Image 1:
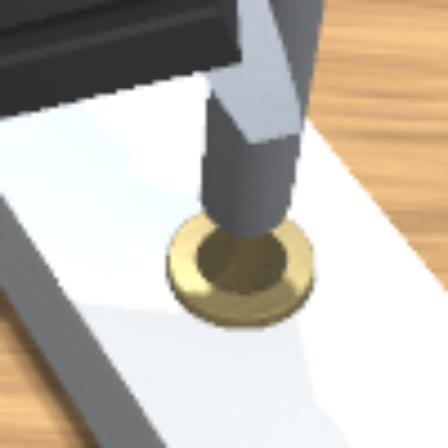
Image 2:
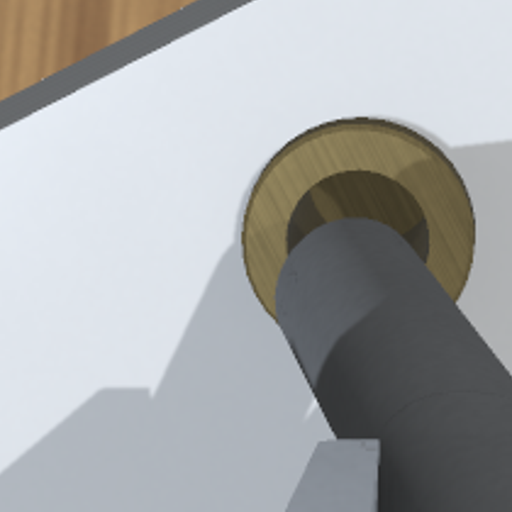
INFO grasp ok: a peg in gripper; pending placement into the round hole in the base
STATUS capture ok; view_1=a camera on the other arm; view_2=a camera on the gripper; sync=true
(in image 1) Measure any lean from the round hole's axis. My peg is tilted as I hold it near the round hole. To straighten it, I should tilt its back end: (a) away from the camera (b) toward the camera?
a

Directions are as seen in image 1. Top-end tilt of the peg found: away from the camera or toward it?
The top end is tilted 16° toward the camera.

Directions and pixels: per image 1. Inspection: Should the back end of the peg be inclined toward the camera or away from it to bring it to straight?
The back end should be inclined 16° away from the camera.
